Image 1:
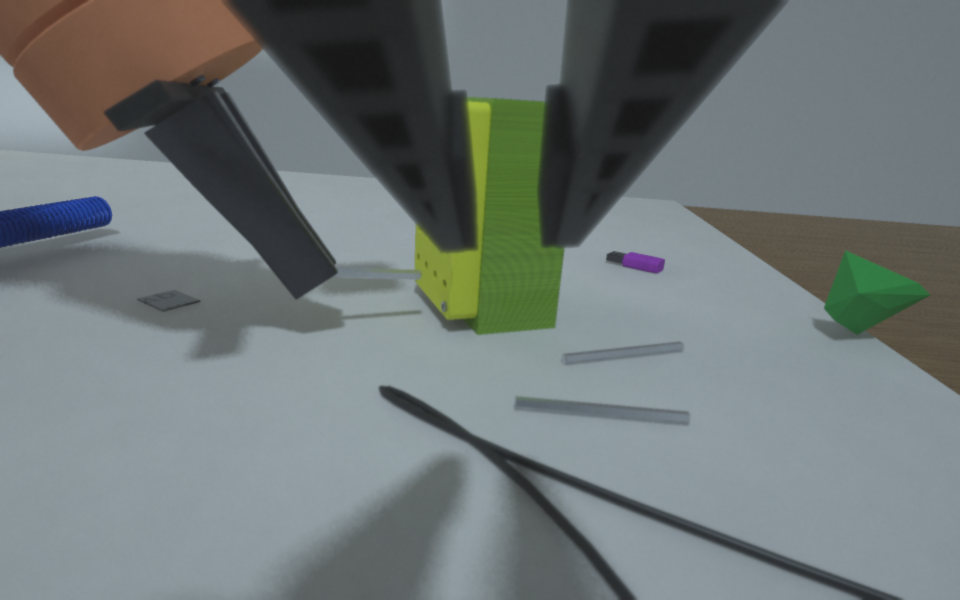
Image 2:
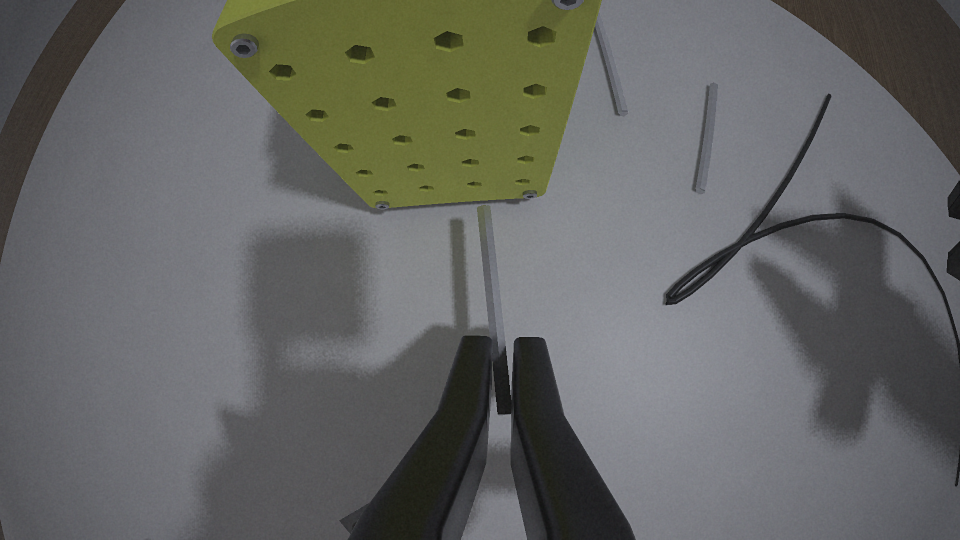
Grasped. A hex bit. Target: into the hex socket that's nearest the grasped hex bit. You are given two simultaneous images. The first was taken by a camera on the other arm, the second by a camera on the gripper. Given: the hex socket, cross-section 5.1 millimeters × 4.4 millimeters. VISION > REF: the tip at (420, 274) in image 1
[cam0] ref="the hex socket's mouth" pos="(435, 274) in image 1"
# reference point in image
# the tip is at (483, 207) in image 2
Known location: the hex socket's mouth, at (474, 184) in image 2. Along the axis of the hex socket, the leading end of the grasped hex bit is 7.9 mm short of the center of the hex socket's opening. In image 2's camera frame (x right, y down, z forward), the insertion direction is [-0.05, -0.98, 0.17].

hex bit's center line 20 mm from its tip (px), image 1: (376, 273)
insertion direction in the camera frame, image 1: [0.94, -0.06, 0.34]
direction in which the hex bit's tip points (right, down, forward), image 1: [0.91, 0.01, 0.42]
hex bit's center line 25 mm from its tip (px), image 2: (492, 291)
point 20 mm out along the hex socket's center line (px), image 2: (477, 249)
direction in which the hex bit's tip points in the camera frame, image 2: [-0.09, -0.96, 0.26]
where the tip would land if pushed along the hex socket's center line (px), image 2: (482, 182)
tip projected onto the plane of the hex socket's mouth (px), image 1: (436, 273)
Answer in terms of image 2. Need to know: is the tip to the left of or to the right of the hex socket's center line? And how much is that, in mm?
2.4 mm right
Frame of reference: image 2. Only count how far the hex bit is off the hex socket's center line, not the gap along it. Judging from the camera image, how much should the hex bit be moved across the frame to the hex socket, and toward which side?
2.4 mm toward the left
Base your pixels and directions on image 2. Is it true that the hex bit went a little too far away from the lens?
No
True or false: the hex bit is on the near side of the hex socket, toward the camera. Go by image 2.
True
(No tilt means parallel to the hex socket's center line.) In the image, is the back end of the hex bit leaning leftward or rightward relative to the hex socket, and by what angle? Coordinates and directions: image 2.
Rightward, 3°
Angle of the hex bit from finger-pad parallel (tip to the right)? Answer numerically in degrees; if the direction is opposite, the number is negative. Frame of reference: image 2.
-8
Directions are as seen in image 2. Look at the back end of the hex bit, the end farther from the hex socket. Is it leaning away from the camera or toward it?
Toward it
